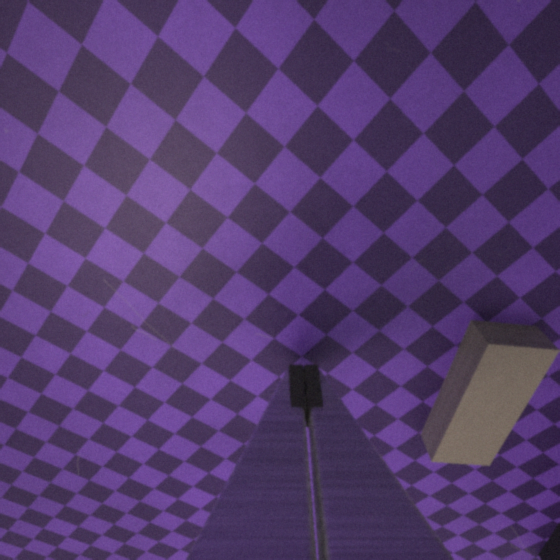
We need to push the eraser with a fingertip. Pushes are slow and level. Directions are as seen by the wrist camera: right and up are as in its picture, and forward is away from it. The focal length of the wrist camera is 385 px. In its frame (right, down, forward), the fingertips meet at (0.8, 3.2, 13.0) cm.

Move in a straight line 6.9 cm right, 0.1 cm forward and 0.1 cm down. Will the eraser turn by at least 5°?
Yes
